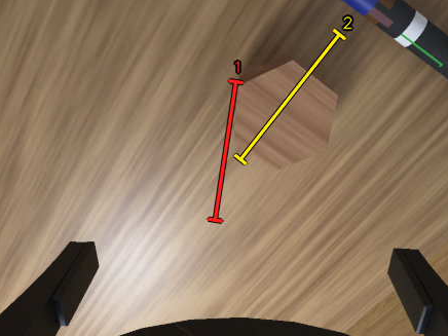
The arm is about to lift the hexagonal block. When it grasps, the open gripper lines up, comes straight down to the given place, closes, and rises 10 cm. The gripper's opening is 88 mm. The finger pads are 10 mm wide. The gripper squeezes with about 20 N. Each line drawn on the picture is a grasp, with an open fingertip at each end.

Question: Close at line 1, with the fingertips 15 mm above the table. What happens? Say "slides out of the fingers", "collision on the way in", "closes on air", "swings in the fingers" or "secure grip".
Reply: collision on the way in
